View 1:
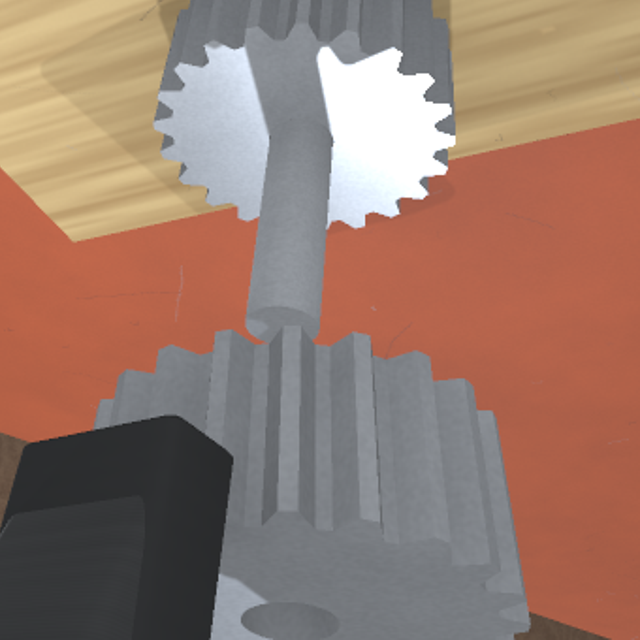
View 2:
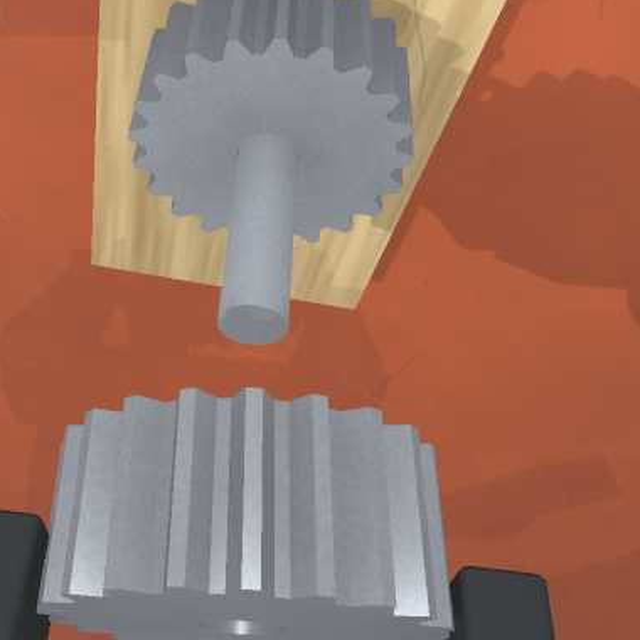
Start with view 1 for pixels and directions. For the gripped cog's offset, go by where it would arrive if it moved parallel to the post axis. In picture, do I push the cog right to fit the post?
No
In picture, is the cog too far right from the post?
Yes
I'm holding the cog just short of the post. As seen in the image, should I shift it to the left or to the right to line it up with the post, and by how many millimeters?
To the left, 3.1 mm
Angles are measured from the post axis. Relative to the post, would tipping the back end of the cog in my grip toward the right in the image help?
No
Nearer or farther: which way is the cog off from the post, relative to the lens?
Nearer
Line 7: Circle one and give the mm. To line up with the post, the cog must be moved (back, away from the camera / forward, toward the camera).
Back, away from the camera, 2.9 mm
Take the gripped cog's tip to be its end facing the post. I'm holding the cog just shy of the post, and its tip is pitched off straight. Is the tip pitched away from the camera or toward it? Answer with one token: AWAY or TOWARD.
AWAY
